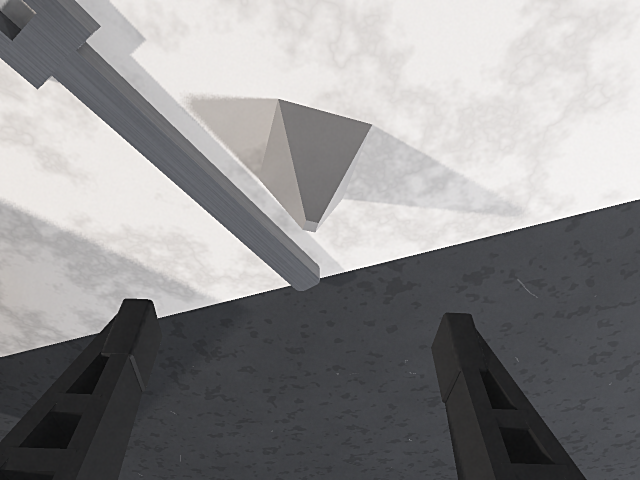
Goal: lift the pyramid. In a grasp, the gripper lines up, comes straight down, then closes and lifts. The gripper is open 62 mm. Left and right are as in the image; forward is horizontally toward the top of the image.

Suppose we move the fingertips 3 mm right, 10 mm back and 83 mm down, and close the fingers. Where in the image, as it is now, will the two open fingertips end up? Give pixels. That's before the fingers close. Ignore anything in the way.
[232, 157] and [399, 166]

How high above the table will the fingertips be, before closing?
32 mm

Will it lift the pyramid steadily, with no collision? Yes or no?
No

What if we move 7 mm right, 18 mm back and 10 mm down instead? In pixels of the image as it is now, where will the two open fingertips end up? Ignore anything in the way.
[211, 330] and [443, 340]

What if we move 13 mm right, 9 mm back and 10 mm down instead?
[228, 308] and [473, 318]

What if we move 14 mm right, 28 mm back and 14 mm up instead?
[230, 437] and [486, 446]
